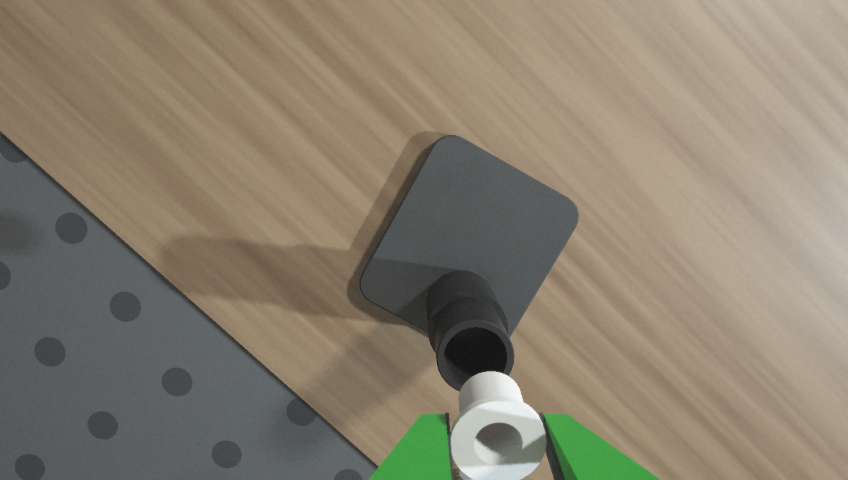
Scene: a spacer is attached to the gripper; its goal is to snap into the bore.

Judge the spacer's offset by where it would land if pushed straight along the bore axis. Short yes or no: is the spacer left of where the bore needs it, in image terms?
No

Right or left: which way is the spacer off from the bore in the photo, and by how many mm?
Right, 0.7 mm

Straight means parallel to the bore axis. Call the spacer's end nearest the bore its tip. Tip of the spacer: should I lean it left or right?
Left.

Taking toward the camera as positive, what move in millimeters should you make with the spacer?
-2.3 mm

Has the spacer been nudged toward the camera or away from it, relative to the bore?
Toward it

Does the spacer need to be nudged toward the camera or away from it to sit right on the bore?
Away from it

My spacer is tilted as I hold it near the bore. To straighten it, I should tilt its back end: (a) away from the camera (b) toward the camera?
b
